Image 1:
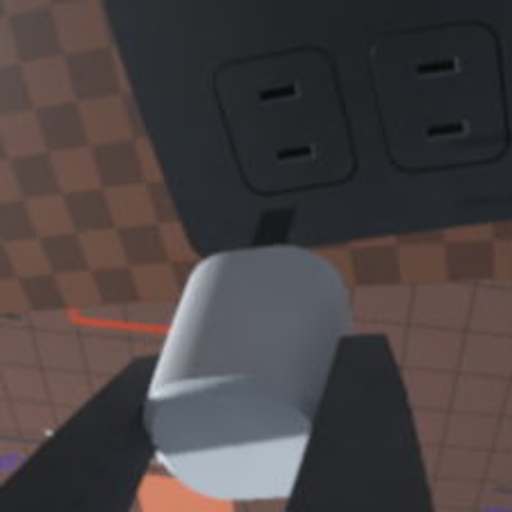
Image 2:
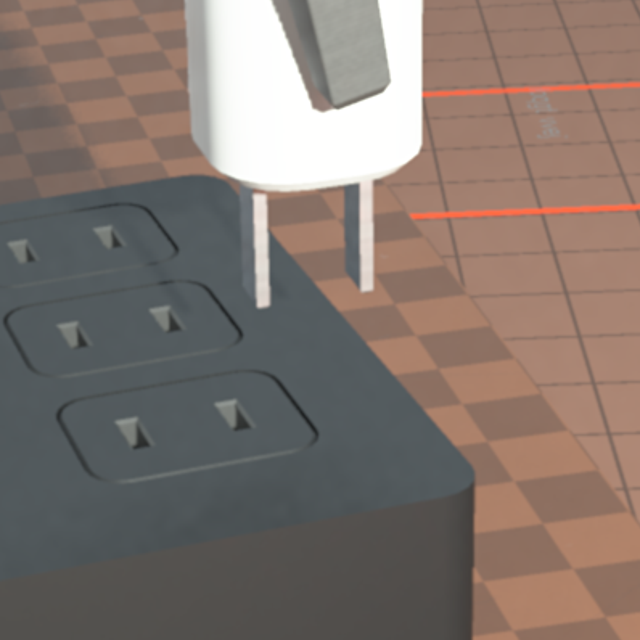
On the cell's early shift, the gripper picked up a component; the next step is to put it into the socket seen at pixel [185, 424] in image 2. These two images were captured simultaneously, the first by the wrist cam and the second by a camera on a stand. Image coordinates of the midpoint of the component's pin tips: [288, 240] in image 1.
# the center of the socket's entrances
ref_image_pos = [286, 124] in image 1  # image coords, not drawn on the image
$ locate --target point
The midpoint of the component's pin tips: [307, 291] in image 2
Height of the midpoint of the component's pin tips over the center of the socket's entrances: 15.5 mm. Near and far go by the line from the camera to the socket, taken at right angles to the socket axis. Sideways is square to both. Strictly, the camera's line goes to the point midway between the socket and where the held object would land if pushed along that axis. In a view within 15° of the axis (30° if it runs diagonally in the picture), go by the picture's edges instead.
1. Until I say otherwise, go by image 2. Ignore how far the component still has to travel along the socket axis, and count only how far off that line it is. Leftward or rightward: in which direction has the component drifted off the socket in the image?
Rightward
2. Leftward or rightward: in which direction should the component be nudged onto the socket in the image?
Leftward
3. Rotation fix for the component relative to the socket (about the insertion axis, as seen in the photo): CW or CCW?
CCW
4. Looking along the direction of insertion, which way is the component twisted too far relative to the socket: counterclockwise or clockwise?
clockwise
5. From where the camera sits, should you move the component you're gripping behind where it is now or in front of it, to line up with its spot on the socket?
In front
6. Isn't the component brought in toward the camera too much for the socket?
No
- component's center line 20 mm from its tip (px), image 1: [269, 312]
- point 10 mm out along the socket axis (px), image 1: [276, 149]
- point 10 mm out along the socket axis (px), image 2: [181, 350]
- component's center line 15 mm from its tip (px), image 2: [305, 173]
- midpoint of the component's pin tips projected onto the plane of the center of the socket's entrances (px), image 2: [310, 405]
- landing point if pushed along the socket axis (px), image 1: [300, 195]
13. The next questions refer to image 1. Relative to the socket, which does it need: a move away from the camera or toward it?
toward
